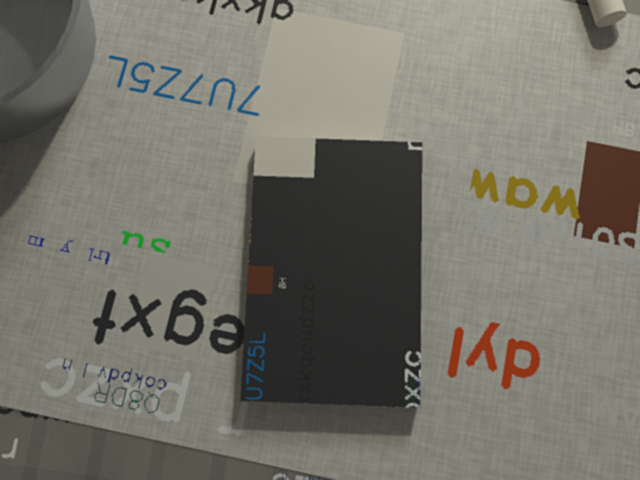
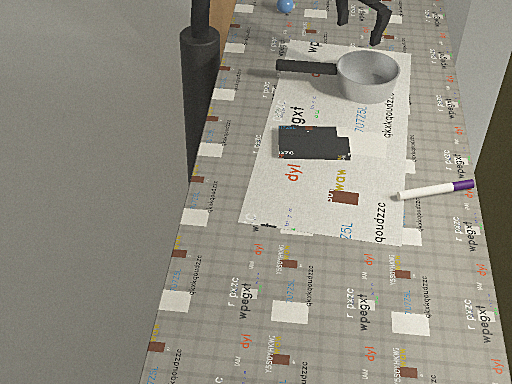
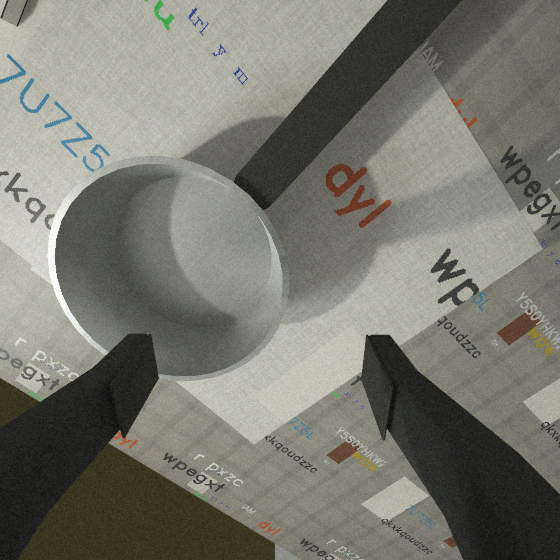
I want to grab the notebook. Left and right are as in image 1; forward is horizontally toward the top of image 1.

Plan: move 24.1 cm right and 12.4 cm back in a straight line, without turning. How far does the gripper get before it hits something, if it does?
All the way
